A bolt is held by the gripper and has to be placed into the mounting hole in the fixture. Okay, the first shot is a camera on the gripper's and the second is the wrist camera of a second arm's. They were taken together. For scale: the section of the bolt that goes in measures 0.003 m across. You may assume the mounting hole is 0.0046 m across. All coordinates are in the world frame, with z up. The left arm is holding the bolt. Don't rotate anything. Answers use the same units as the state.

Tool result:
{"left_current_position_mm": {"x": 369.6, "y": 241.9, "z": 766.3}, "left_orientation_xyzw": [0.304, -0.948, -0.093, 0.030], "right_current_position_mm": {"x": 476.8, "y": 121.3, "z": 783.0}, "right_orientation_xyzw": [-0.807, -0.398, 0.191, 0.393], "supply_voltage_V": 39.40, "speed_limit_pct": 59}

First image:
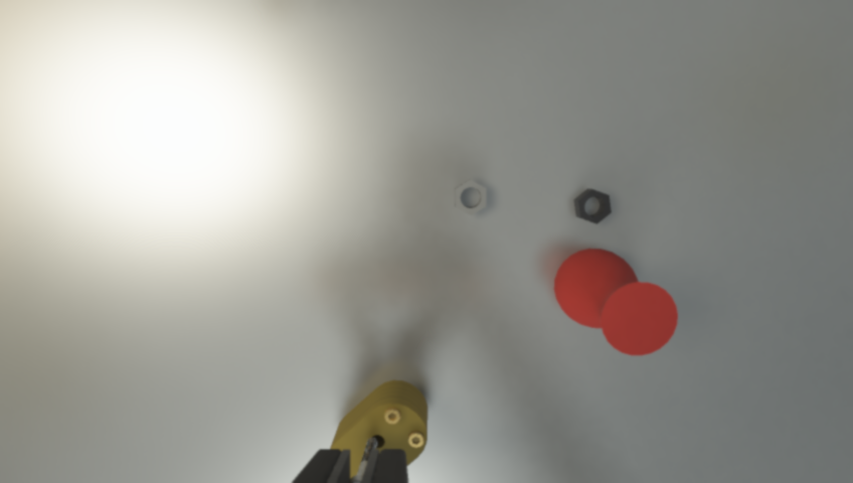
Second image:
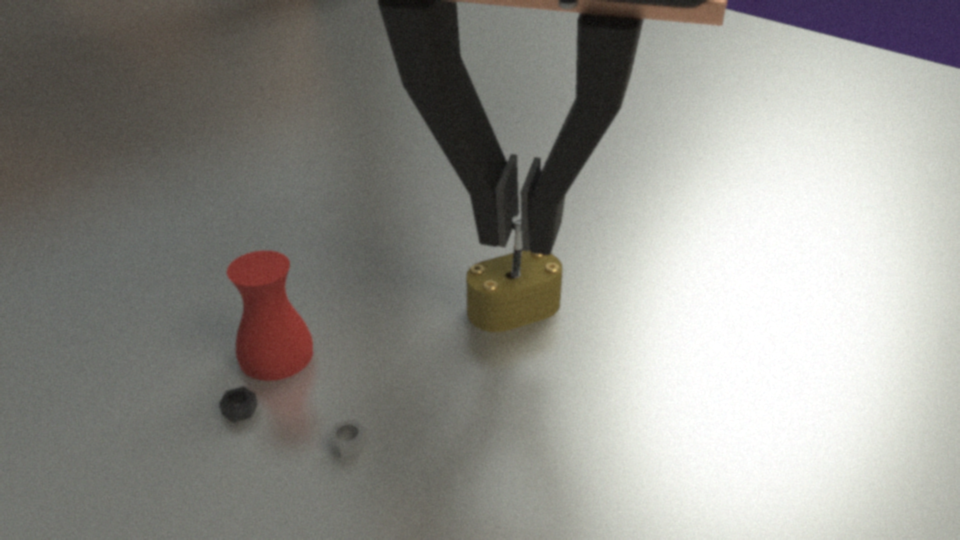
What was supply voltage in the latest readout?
39.40 V
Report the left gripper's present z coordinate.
766.3
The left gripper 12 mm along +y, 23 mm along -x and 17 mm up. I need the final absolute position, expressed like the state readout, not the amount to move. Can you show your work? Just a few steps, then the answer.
Now at {"x": 369.6, "y": 241.9, "z": 766.3}
Move by {"x": -23.0, "y": 12.0, "z": 17.0}
x: 369.6 - 23.0 = 346.6
y: 241.9 + 12.0 = 253.9
z: 766.3 + 17.0 = 783.3
Answer: {"x": 346.6, "y": 253.9, "z": 783.3}
